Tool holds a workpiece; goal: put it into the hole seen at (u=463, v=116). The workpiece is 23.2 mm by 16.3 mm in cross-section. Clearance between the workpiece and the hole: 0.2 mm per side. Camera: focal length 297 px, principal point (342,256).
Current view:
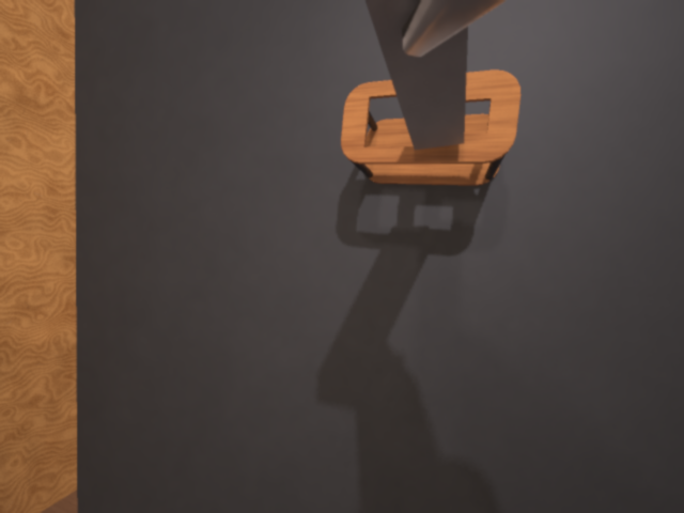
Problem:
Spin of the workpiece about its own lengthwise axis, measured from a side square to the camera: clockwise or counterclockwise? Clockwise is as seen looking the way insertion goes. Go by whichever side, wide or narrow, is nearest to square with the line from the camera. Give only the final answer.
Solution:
clockwise
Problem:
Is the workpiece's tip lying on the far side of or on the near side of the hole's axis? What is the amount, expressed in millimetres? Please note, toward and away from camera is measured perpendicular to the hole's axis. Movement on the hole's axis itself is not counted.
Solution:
near side, 7.7 mm
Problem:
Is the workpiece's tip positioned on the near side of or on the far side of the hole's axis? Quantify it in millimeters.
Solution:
near side, 7.7 mm
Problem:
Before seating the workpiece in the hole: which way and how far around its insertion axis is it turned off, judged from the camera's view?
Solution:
counterclockwise 6°
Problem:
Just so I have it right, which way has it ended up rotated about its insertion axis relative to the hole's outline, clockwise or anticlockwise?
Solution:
Anticlockwise
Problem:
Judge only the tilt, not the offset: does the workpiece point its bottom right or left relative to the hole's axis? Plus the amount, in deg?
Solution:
right, 1°
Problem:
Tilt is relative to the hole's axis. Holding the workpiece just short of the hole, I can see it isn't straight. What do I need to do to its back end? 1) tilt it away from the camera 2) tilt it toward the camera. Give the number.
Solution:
2
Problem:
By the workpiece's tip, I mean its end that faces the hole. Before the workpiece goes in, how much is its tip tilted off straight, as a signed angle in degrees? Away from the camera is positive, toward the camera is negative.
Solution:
-5°
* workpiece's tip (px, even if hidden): (438,131)
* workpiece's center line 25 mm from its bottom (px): (434,102)
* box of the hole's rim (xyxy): [436, 98, 491, 134]
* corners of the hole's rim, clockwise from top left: (440,101), (491,98), (487,132), (436,134)
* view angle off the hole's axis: 24°
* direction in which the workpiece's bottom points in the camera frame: [0.37, 0.09, 0.93]
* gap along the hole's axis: 5.0 mm
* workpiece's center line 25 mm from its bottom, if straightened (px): (436,107)
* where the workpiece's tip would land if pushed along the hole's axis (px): (439,135)
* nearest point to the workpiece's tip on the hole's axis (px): (463,112)
